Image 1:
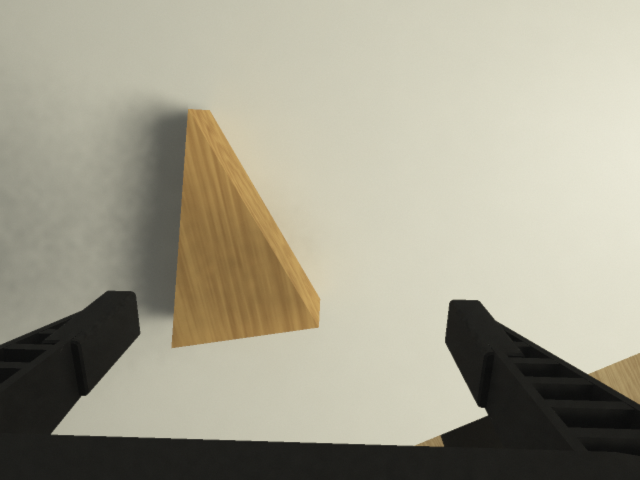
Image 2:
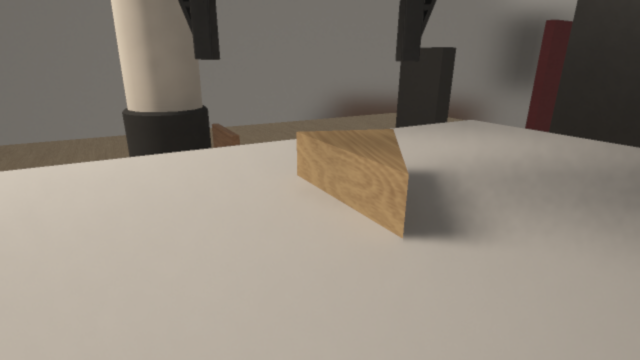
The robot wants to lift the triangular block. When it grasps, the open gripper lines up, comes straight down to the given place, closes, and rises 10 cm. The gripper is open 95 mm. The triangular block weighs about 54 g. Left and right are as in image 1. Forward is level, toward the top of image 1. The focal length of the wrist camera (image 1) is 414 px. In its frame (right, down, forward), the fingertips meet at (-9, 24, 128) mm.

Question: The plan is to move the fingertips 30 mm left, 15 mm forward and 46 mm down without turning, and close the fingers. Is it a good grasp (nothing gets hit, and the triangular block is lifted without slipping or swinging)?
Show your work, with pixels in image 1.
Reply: Open fingertips: (111, 228) and (344, 233)
Their height above the table: 26 mm
Way in: clear.
The fingers overlap it by 3 mm from their tips.
Width at the pads: 37 mm
Once gripped, the pads press on it about 20° from head-on.
Weight: about 54 g
Center of mass: (235, 258), 15 mm horizontally from the middle of where it's gripped
The pads can hold that.
Answer: Yes

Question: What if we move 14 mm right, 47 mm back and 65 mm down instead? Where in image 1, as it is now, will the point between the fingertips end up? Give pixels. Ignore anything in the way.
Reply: (334, 342)

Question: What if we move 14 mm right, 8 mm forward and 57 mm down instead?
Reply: (334, 239)

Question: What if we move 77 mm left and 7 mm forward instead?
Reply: (41, 295)
